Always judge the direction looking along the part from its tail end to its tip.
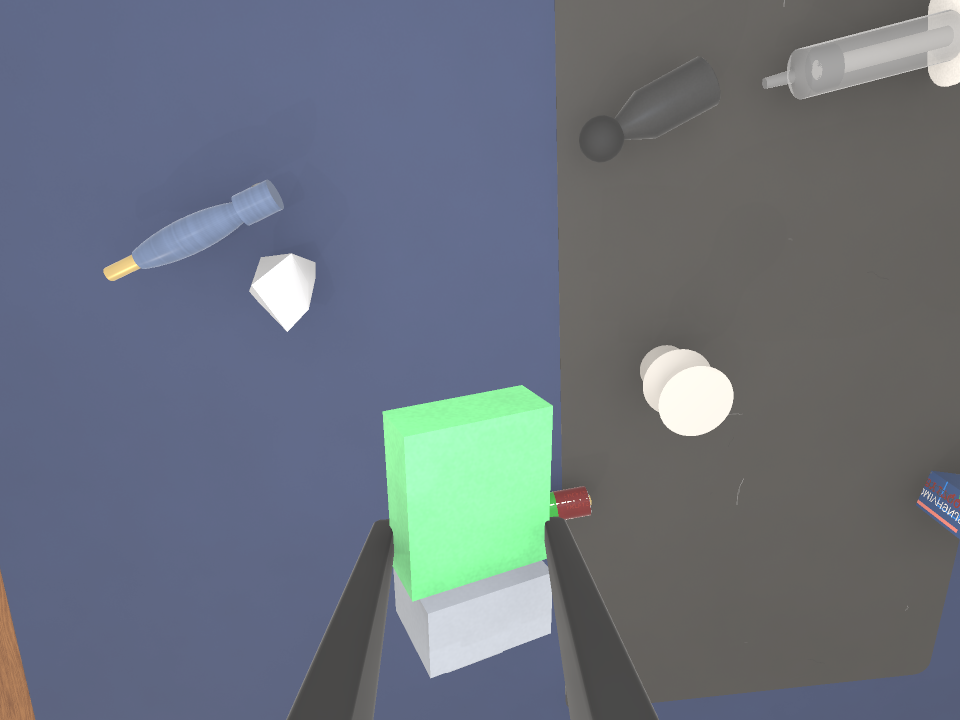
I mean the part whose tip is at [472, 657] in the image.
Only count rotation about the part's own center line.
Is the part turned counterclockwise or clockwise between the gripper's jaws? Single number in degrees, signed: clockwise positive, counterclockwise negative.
-24
